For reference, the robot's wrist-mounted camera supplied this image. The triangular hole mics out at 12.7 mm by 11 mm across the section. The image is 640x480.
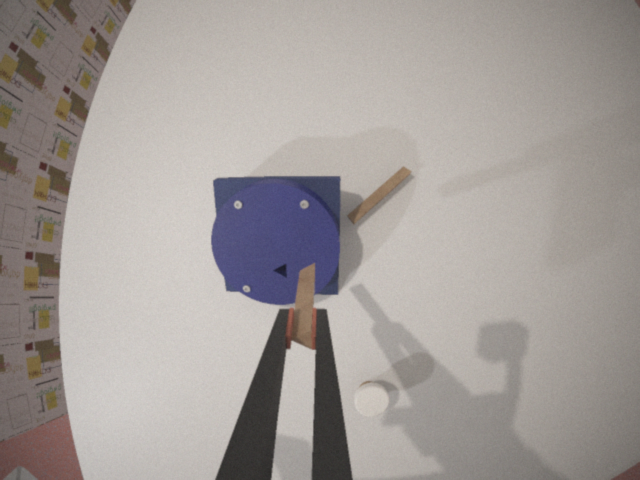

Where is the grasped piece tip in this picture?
(309, 270)

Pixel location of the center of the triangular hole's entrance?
(281, 270)

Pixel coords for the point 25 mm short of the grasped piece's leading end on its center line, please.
(308, 289)

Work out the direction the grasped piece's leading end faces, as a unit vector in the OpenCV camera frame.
[0.00, -0.33, 0.94]

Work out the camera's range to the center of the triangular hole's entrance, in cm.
24.2 cm

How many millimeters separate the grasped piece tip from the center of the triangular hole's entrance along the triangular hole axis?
36.4 mm

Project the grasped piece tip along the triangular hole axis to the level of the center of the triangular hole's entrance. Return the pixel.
(312, 248)

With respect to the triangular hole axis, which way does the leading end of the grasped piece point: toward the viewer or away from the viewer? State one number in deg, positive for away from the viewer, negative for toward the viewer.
2

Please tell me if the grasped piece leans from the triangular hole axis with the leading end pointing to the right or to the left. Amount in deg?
1° left

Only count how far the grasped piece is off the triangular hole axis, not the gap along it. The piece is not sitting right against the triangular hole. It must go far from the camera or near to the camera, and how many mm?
Far from the camera, by 24.2 mm.

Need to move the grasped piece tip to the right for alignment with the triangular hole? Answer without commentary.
no
